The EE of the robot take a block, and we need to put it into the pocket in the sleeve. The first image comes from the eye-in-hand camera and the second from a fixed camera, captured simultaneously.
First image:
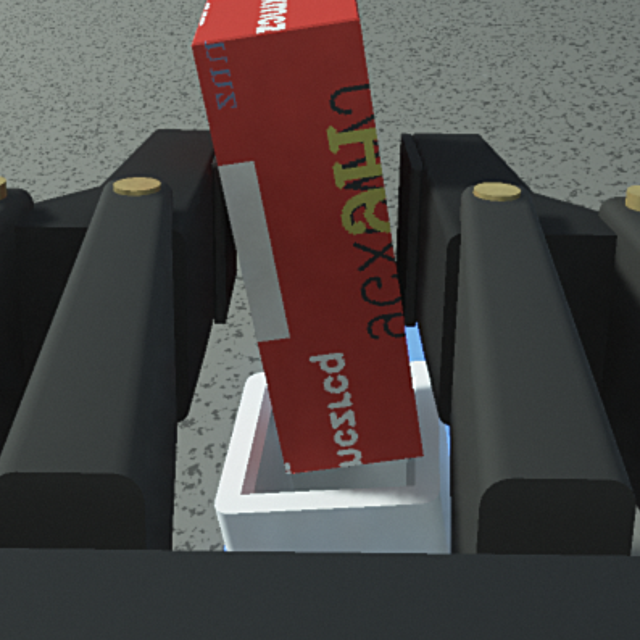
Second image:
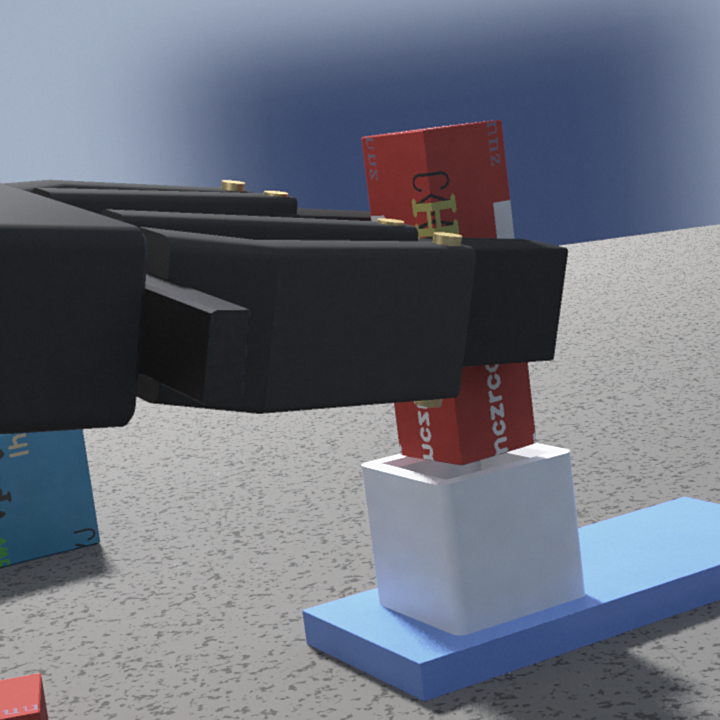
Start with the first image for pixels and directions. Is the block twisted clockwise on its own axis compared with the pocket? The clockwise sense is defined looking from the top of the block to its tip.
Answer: No

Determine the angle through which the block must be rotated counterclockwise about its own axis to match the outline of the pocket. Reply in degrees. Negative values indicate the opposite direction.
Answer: -6

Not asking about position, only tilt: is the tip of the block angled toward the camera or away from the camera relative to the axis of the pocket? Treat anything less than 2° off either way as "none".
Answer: none

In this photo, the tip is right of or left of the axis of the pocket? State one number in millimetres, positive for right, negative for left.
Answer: 2.9

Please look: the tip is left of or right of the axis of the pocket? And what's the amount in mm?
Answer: 2.9 mm right

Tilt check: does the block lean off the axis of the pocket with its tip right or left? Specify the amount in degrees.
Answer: 0°

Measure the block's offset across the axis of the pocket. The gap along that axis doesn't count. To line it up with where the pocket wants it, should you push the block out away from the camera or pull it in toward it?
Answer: Push out

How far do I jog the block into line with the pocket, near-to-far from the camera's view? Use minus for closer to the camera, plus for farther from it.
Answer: +1.4 mm

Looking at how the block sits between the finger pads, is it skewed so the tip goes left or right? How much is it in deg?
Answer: 10° right
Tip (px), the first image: (352, 421)
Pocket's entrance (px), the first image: (333, 431)
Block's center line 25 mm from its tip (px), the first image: (325, 272)
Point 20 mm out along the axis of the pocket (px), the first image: (311, 315)
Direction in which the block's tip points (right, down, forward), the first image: [0.15, 0.89, 0.42]
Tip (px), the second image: (468, 449)
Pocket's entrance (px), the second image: (463, 457)
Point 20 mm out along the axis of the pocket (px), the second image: (451, 356)
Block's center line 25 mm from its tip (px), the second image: (453, 321)
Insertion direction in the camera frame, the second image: [0.13, 0.98, 0.15]
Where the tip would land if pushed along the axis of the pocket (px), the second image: (469, 460)
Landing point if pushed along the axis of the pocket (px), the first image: (354, 433)
